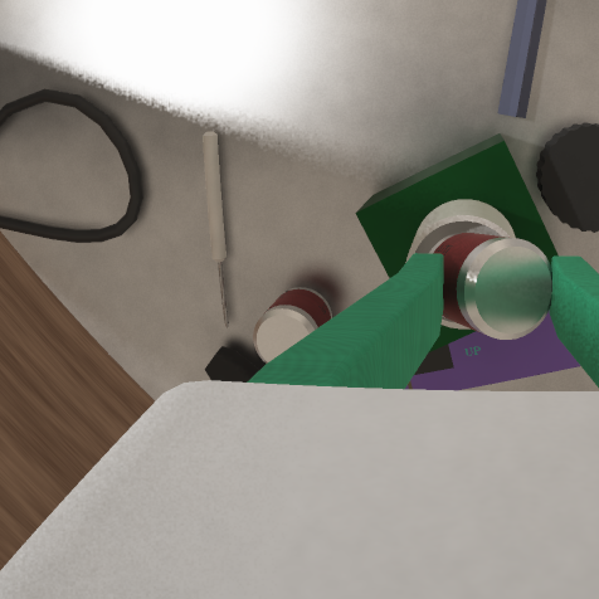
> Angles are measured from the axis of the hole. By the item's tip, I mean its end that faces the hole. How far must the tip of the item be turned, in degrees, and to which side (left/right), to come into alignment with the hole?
25 degrees, right

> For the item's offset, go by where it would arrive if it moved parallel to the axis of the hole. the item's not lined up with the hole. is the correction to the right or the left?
to the right

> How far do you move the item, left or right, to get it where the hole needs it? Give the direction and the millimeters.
1.0 mm right

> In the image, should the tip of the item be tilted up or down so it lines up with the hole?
up
